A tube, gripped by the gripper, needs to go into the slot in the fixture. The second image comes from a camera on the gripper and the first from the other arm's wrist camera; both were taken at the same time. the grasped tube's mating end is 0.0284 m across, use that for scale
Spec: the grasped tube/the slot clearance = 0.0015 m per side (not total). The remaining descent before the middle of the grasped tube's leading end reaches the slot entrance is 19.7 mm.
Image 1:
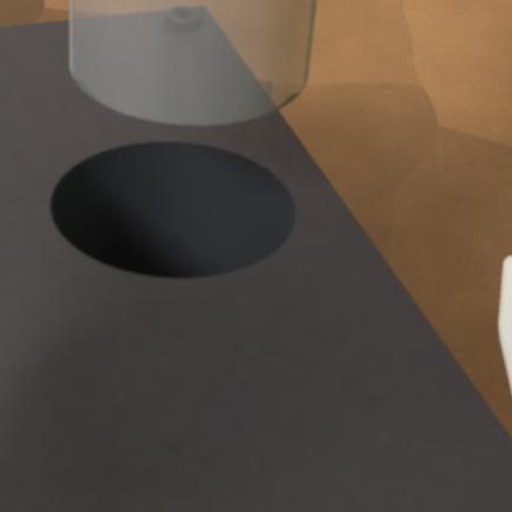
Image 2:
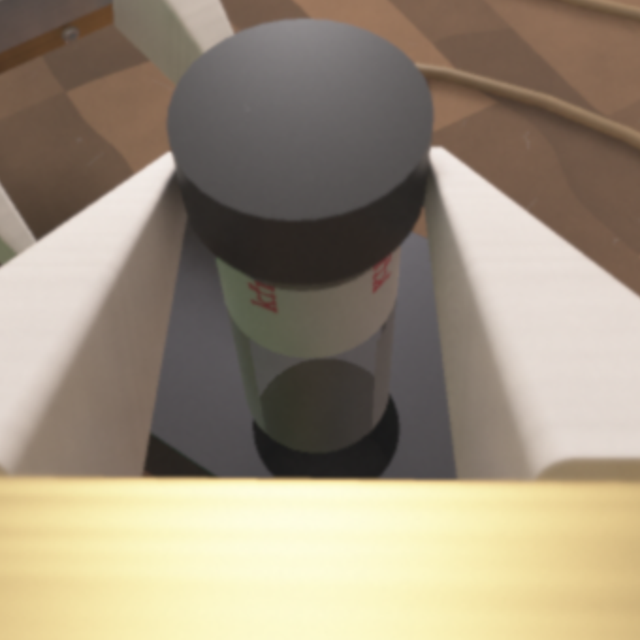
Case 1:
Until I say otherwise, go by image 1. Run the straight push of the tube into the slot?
Yes. It's lined up and straight, so slide it straight in.
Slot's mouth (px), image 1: [173, 205]
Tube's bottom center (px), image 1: [188, 71]
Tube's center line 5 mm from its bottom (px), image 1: [190, 33]
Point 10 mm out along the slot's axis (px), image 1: [176, 137]
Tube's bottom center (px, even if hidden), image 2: [316, 384]
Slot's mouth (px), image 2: [325, 424]
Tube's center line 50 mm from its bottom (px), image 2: [307, 244]
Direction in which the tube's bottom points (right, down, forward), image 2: [0.07, 0.60, 0.80]
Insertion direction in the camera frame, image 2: [0.08, 0.60, 0.80]
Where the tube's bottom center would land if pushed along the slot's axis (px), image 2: [319, 424]
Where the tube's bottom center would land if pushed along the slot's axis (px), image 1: [180, 209]
